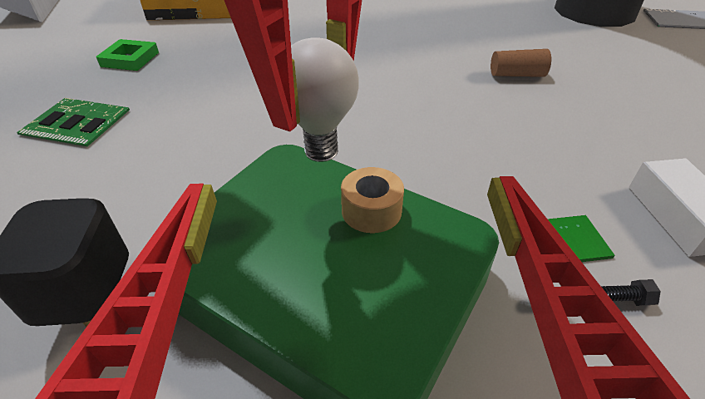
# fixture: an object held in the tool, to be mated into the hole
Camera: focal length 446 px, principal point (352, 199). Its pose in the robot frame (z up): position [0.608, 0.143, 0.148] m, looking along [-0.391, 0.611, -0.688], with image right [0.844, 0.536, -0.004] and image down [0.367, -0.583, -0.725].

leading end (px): (321, 152)
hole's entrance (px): (372, 186)
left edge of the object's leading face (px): (305, 152)
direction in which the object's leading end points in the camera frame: [0.01, 0.72, 0.70]
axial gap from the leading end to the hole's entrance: 15.7 mm
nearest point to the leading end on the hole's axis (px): (373, 153)
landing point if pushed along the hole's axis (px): (323, 185)
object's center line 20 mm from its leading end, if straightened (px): (318, 103)

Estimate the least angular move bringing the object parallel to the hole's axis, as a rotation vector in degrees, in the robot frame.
[-1, 0, 0]

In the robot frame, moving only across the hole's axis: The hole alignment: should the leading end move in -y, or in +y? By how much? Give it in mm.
+y, 9.3 mm

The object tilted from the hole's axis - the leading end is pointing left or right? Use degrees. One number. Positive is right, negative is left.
0

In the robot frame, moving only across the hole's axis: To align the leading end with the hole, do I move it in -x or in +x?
+x

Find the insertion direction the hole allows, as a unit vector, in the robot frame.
[0.00, 0.00, -1.00]

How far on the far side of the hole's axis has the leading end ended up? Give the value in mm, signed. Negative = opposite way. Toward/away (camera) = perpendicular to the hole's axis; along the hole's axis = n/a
+1.1

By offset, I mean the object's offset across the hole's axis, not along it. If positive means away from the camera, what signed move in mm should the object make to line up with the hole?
-1.1 mm
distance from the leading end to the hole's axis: 18.6 mm
